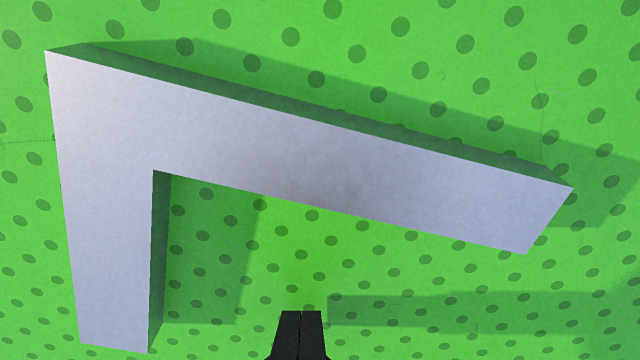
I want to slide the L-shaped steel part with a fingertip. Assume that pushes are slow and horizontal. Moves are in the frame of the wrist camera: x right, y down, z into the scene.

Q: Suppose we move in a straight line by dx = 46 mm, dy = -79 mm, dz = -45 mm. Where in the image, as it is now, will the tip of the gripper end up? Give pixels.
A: [474, 87]

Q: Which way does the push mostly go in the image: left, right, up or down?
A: up

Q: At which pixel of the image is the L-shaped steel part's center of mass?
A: [237, 198]

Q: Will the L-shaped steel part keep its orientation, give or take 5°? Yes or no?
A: No
